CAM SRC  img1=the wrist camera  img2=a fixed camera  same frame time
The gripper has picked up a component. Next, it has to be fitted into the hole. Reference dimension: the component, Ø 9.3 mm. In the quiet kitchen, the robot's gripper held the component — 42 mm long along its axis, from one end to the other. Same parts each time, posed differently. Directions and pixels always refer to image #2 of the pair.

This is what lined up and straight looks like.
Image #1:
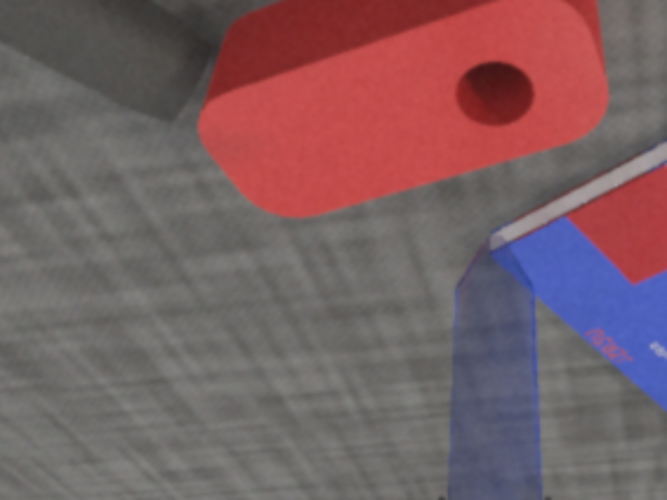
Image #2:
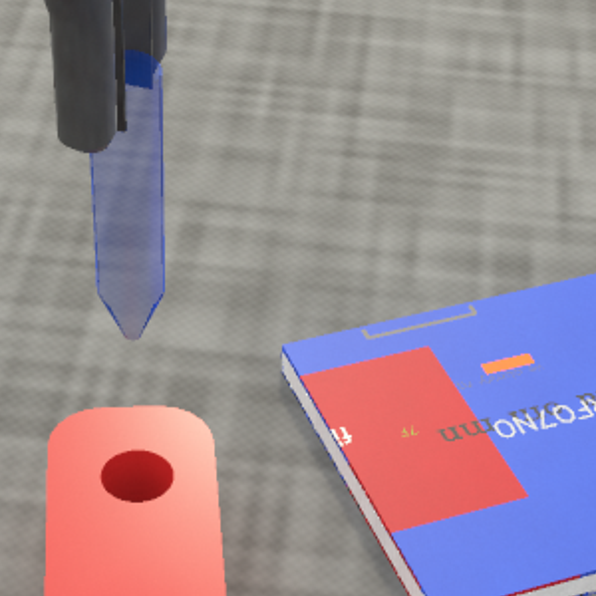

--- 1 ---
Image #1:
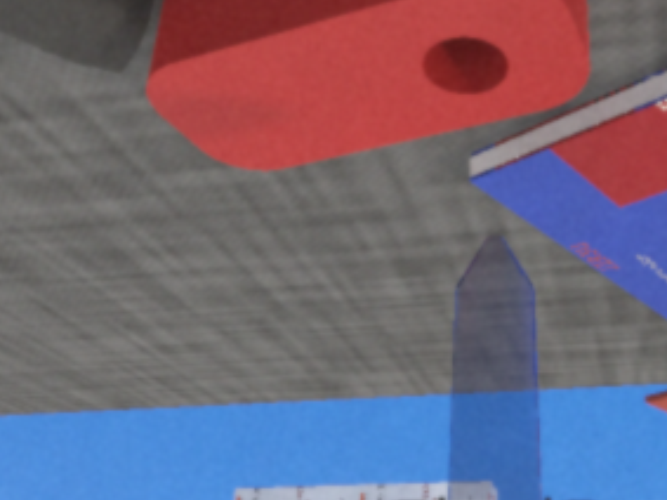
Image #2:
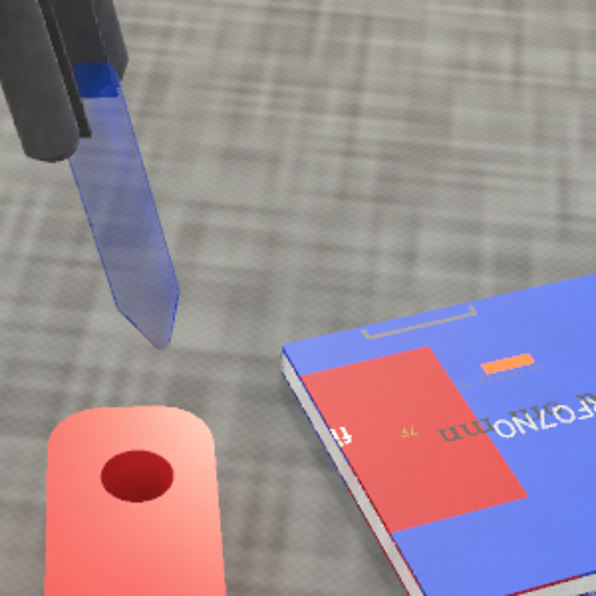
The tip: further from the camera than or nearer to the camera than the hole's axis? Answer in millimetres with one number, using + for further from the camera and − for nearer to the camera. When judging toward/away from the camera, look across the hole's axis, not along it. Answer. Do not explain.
3

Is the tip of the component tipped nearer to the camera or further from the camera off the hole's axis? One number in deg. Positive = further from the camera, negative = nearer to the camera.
-5.5

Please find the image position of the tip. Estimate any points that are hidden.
(162, 344)

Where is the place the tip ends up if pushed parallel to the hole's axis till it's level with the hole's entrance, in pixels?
(164, 462)

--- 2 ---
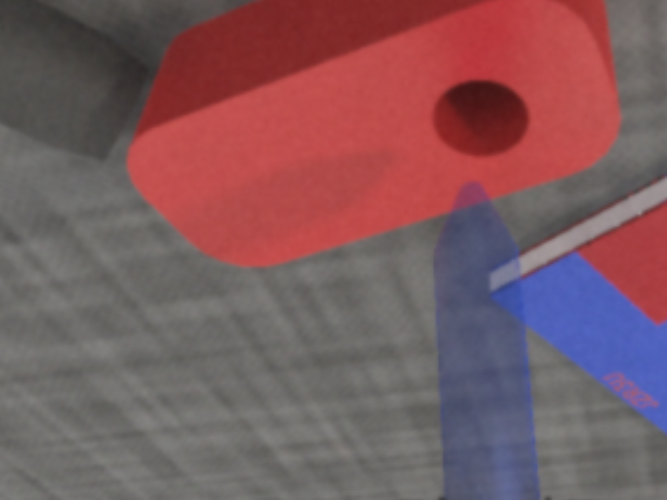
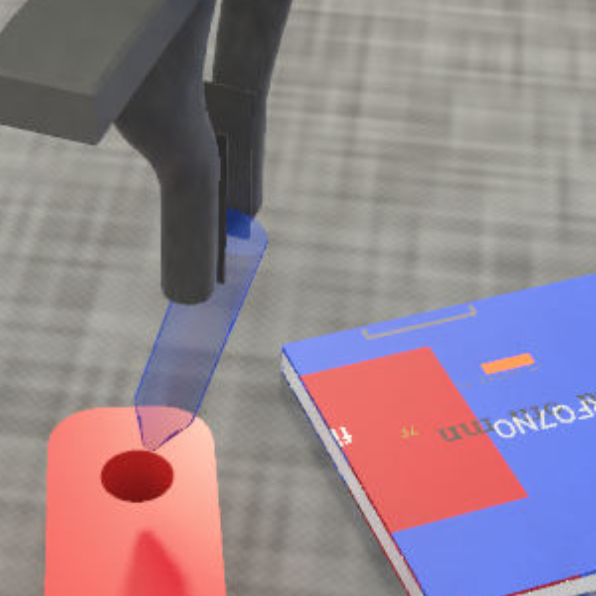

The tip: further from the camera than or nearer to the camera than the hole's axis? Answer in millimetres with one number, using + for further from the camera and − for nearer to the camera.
-2

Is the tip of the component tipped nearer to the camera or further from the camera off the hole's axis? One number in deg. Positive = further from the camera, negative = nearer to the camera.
2.4

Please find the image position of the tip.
(149, 445)

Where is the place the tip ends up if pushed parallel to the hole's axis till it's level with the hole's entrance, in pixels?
(150, 484)

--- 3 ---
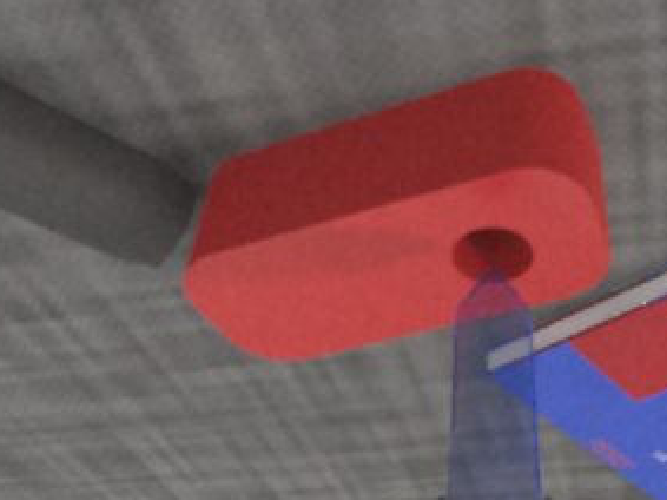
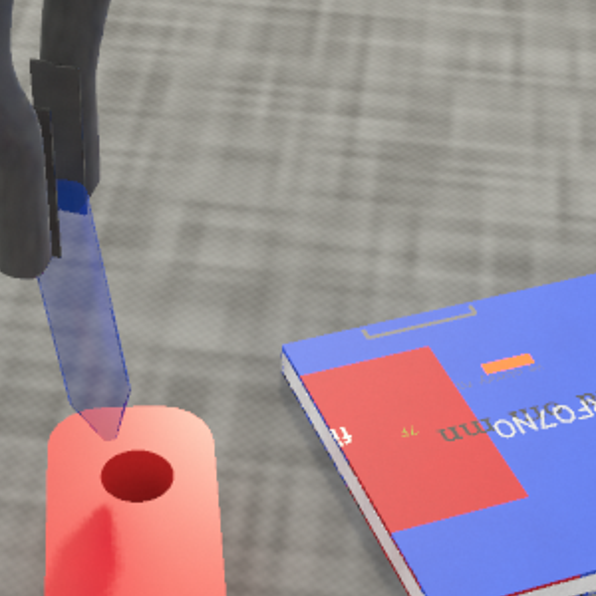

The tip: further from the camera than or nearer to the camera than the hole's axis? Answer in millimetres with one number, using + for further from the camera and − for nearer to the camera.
2

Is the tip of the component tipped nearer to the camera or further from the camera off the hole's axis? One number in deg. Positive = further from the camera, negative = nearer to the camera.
-3.6

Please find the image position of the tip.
(109, 436)

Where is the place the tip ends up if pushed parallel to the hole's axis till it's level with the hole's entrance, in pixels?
(111, 469)

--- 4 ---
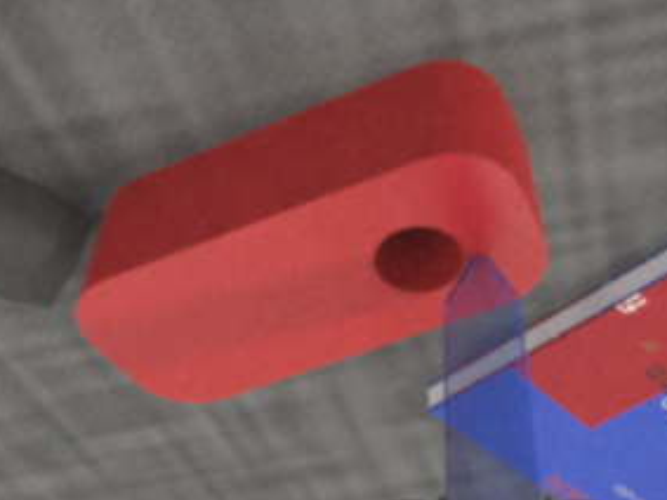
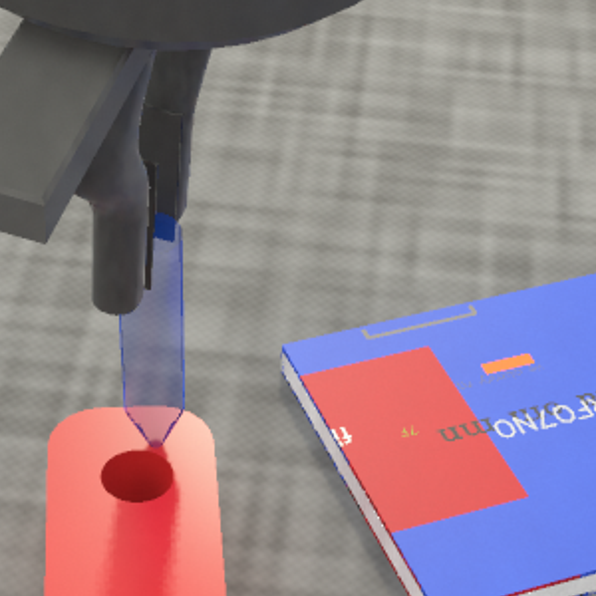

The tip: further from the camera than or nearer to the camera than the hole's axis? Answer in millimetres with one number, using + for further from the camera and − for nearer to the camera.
7

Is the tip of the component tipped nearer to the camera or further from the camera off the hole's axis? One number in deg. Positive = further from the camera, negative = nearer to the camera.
2.7

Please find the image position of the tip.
(155, 442)

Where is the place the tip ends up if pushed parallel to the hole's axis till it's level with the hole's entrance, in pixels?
(155, 443)

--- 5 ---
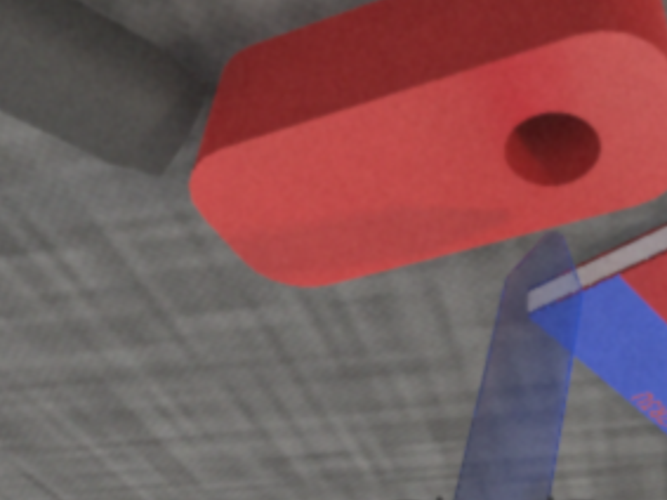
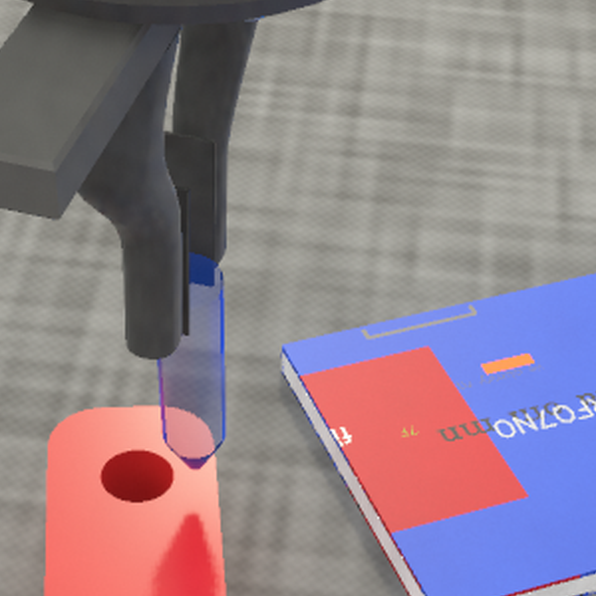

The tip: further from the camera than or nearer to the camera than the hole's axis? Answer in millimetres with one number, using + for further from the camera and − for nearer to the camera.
-3

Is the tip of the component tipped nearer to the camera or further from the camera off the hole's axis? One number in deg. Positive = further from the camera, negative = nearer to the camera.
10.8

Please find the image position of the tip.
(195, 463)

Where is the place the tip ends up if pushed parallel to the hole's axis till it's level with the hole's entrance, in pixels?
(195, 487)
